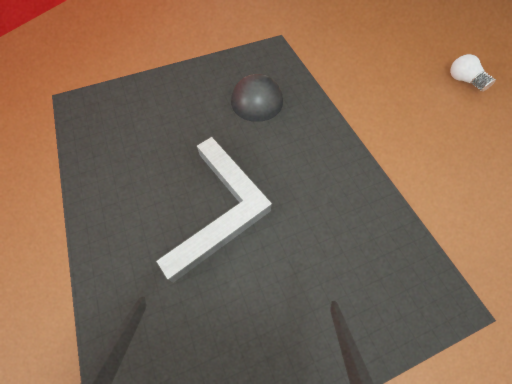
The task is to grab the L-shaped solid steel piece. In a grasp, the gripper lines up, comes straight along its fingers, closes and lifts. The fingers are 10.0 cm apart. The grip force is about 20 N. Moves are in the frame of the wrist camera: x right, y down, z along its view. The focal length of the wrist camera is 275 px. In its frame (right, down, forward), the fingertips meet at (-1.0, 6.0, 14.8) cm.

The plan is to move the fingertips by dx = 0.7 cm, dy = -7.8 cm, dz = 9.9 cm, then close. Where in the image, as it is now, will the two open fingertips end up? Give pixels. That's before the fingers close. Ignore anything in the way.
(197, 171) and (308, 173)

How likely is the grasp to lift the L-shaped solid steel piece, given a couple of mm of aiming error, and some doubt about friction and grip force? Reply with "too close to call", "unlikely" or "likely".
unlikely

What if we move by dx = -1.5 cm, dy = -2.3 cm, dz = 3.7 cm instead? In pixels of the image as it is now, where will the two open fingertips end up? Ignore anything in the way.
(145, 245) and (293, 248)

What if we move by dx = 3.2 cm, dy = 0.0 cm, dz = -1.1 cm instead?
(200, 310) and (401, 314)

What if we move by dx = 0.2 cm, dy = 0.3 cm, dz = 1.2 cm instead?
(156, 298) and (328, 302)

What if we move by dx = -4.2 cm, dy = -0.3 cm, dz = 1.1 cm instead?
(80, 289) and (253, 293)

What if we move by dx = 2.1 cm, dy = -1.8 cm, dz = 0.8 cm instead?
(188, 263) and (364, 267)

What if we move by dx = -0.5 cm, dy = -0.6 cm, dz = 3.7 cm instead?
(159, 270) and (307, 273)

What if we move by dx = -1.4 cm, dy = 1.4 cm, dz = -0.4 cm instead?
(115, 330) and (306, 335)

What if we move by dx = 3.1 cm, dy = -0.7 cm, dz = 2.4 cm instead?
(210, 275) and (369, 278)
